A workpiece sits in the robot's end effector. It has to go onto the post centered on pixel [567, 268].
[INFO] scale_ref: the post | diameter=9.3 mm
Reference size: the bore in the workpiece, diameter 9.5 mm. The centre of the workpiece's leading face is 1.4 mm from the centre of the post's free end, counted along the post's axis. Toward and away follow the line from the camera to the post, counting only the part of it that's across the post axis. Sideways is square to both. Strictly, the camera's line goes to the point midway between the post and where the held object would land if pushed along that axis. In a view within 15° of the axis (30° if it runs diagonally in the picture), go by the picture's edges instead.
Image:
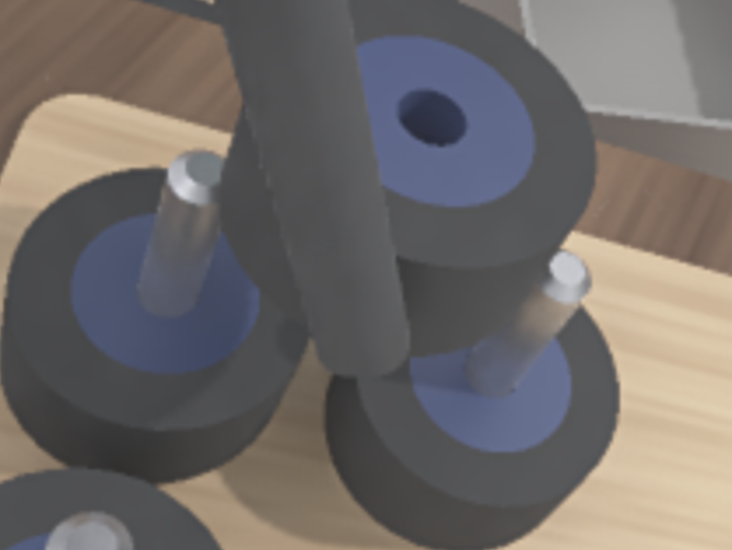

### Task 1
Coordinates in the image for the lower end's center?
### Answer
x=384, y=215

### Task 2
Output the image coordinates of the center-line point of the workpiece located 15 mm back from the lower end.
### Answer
x=416, y=150

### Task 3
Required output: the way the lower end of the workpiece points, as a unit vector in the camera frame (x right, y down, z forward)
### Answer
[-0.38, 0.62, 0.69]

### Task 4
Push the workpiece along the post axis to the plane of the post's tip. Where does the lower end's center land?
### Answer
x=382, y=220

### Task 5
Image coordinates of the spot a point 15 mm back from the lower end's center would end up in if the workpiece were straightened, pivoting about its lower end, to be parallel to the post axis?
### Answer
x=415, y=154

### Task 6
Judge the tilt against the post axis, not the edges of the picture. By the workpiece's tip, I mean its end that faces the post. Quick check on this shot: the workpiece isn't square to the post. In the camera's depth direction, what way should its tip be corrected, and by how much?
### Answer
Away from the camera, 3.1°

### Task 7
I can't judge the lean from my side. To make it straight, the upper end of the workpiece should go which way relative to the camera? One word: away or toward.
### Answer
toward
